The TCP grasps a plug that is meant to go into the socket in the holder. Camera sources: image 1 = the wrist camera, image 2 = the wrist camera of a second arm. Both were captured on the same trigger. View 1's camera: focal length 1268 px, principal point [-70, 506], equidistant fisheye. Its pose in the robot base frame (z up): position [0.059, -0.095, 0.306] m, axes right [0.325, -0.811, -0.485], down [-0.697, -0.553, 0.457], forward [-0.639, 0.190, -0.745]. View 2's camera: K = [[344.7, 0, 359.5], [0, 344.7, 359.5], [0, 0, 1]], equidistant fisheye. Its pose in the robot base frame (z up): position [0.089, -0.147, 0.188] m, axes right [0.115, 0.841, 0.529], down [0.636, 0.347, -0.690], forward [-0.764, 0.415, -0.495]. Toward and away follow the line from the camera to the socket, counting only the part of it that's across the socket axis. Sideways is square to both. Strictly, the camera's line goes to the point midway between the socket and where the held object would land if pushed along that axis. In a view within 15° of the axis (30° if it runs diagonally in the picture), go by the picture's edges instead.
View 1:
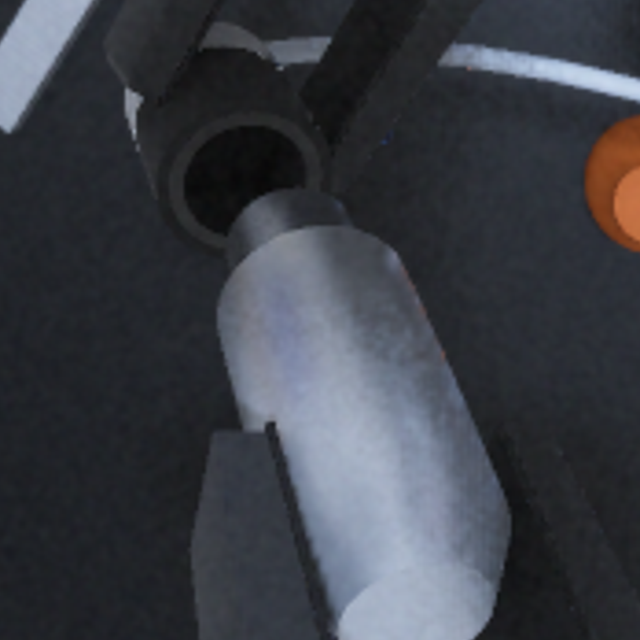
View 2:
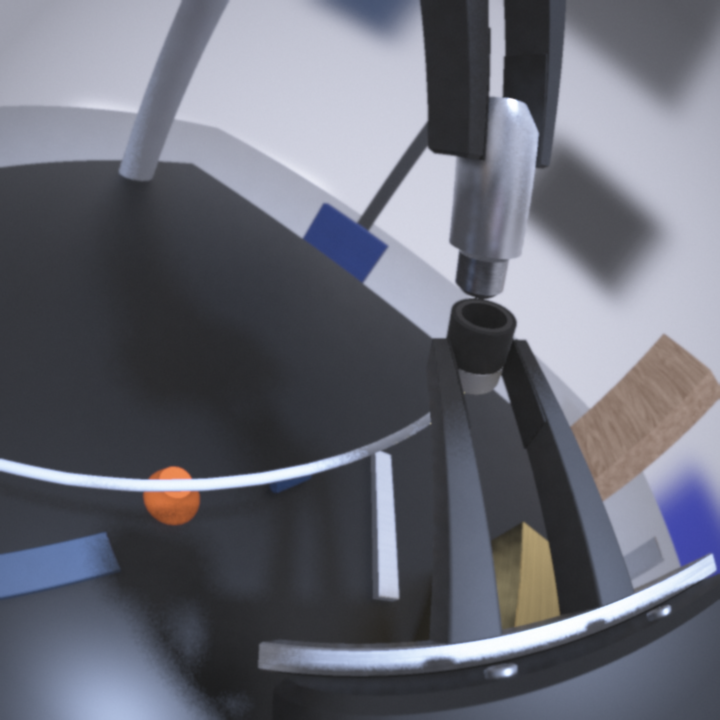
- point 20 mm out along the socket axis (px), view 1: [288, 276]
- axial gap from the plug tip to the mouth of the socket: 8.1 mm
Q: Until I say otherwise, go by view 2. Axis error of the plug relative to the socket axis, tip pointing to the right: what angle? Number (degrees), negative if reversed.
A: 1
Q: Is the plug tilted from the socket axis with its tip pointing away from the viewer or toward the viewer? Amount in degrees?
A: toward, 3°
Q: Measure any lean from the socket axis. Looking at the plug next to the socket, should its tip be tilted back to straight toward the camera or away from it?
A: Its tip should be tilted back away from the camera.
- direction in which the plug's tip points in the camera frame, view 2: [0.00, 0.81, 0.59]
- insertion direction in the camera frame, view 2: [0.00, 0.77, 0.64]
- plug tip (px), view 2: [478, 291]
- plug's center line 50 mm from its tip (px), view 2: [498, 116]
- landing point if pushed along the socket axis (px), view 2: [473, 314]
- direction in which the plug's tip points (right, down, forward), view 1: [0.00, -0.72, 0.69]
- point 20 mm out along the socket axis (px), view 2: [497, 255]
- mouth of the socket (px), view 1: [245, 182]
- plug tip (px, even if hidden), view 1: [286, 232]
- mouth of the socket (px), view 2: [484, 315]
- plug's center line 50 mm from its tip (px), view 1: [404, 578]
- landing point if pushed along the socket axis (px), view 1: [269, 196]
